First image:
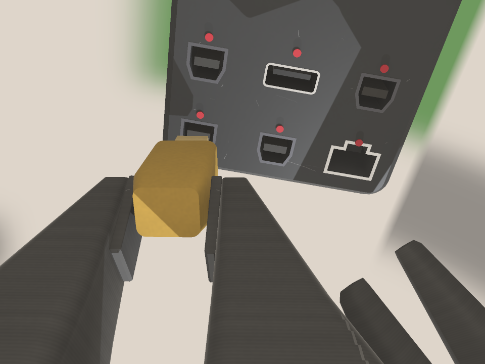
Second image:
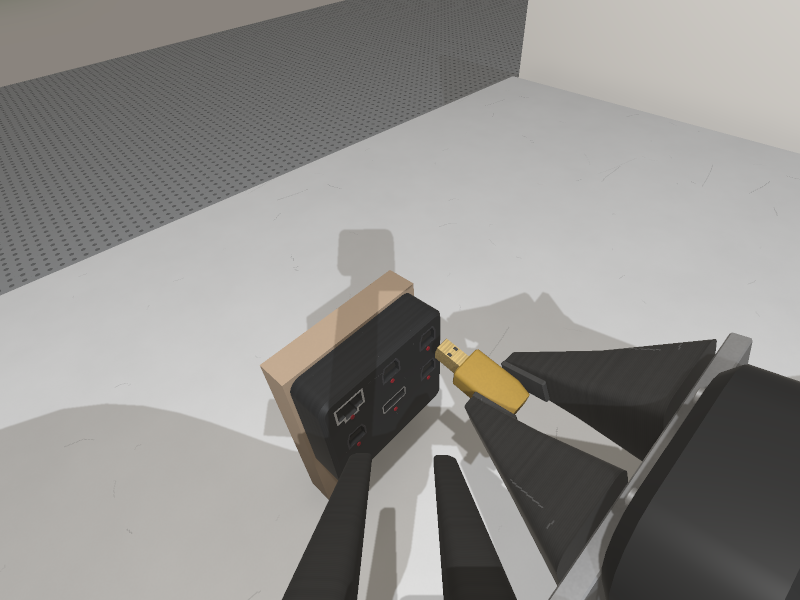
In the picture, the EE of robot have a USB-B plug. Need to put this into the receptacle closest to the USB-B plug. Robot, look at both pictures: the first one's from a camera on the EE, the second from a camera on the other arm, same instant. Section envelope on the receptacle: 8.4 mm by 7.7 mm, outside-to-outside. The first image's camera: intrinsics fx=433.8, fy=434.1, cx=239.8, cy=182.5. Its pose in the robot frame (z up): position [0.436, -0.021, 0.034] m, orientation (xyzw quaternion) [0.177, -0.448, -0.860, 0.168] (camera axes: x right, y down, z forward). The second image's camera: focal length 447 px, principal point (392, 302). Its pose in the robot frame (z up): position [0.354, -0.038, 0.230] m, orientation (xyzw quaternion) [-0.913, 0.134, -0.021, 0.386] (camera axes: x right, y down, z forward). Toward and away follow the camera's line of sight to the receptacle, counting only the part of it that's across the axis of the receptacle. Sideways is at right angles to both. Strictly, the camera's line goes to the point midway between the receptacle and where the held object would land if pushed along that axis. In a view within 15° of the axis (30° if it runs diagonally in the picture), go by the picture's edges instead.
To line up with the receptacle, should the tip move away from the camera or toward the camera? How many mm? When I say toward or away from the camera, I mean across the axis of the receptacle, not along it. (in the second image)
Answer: 0.0 mm

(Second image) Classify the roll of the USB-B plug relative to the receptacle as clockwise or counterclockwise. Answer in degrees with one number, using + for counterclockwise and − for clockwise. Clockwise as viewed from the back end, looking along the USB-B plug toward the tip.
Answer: 10

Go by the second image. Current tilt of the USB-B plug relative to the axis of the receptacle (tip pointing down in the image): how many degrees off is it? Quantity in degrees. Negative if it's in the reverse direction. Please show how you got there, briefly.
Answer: Tip at (441, 346)
30 mm back along its center line: (501, 396)
If it were straight, that would be at (505, 388)
The difference has a component of 8.6 px down in the image
At about 2.7 px/mm, that's 8.6 / 2.7 = 3.2 mm
Its back end leans asin(3.2 / 30) = 6° that way, so its tip points up in the image
Final answer: -6

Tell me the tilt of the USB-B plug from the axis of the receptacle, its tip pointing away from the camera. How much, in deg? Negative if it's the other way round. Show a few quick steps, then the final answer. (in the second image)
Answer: If it were straight, the USB-B plug would be seen about 67° from end-on
It's seen about 75° from end-on
Its back end leans 75 - 67 = 8° away from the camera, so its tip points toward the camera
Final answer: -8
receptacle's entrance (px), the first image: (197, 136)
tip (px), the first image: (193, 149)
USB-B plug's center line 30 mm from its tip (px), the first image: (173, 196)
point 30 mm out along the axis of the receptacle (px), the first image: (176, 197)
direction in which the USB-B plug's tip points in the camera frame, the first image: [0.03, -0.38, 0.92]
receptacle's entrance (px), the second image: (427, 337)
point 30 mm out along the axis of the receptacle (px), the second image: (488, 377)
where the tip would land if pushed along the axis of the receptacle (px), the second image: (427, 337)
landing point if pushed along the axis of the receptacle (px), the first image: (197, 136)
